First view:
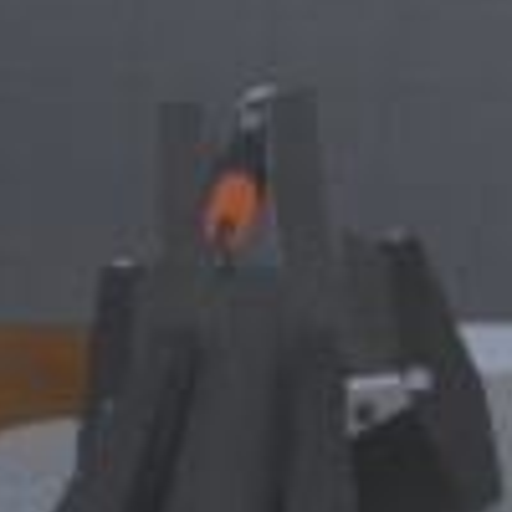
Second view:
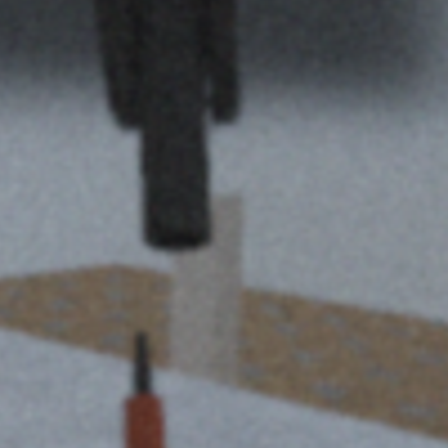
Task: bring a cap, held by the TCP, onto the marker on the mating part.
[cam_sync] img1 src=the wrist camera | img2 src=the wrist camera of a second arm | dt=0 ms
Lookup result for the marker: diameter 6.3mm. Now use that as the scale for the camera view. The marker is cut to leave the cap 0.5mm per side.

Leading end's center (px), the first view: (256, 305)
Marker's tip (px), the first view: (218, 249)
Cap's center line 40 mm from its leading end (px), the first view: (229, 469)
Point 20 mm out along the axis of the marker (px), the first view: (199, 306)
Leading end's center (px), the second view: (177, 241)
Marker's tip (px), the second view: (140, 333)
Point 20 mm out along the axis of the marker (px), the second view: (135, 202)
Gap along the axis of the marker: 12 mm
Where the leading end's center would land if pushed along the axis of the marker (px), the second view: (181, 325)
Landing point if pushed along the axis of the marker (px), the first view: (264, 269)

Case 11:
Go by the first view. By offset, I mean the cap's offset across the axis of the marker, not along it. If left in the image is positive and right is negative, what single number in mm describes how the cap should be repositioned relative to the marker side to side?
+7 mm

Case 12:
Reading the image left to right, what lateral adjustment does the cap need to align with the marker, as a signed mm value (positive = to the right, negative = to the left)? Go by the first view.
-7 mm

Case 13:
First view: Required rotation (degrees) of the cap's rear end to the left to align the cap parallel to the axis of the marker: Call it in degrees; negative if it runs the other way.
+1

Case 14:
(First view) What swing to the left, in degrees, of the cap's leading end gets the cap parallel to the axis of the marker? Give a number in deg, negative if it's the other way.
-1

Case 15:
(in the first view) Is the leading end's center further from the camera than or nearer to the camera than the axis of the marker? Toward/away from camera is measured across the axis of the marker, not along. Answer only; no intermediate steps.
Further

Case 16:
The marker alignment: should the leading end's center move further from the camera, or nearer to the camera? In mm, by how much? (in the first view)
Nearer, 1 mm

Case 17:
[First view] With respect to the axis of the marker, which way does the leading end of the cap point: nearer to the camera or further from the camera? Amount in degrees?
0°

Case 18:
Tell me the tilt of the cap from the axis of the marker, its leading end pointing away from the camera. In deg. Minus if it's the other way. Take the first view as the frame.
0

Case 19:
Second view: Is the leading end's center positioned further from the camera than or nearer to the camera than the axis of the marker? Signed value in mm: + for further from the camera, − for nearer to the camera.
-3
